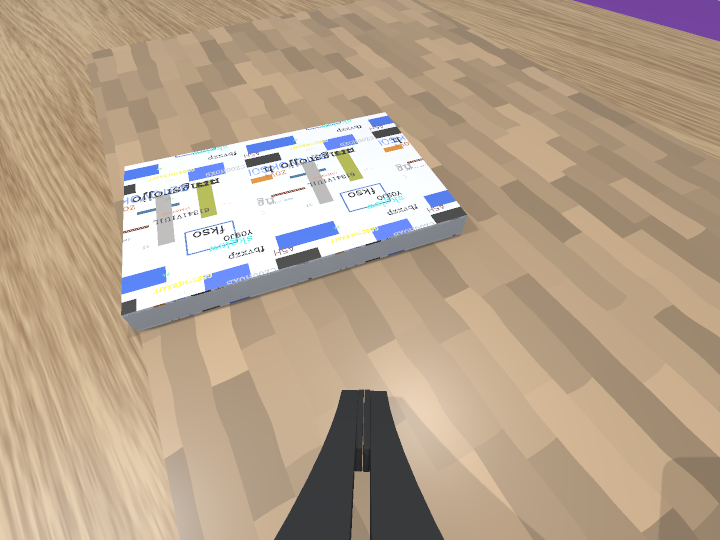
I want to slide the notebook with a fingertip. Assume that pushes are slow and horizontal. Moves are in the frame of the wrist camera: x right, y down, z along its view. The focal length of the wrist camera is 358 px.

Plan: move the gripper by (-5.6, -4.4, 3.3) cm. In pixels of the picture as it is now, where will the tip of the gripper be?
(228, 262)

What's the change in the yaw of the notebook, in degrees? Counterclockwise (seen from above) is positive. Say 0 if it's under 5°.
-13
